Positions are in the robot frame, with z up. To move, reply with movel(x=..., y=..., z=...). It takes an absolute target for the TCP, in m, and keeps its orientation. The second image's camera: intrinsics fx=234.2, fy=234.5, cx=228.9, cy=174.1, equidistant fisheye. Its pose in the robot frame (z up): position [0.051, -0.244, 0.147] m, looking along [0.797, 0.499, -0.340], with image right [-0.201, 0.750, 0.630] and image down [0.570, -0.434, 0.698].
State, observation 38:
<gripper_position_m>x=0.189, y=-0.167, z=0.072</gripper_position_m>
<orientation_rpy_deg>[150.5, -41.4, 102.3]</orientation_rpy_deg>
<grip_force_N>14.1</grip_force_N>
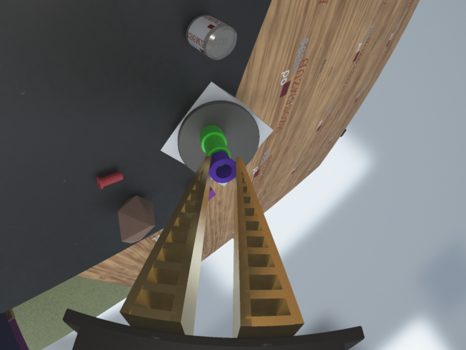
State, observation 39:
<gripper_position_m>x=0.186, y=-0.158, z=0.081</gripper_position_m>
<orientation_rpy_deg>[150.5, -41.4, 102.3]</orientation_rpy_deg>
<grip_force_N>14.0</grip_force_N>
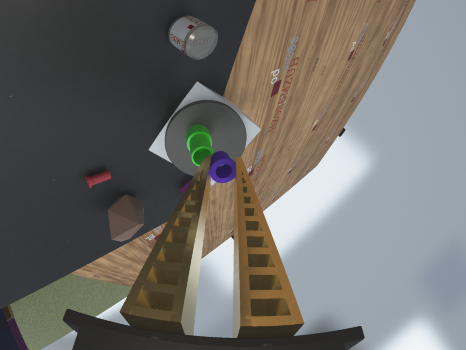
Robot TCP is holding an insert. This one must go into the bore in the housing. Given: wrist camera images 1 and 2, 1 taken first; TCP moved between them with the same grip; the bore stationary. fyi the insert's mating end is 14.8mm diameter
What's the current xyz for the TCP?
x=0.186, y=-0.158, z=0.081
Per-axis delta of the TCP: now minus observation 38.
x=-0.003, y=0.009, z=0.009
